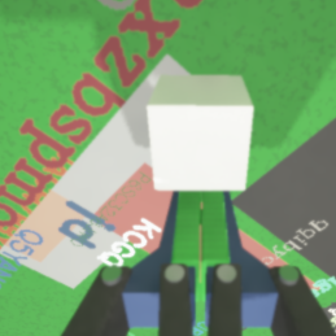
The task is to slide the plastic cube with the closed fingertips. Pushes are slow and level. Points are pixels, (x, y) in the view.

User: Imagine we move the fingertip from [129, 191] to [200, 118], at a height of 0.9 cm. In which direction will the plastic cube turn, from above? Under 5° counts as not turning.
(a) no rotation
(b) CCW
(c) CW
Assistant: c
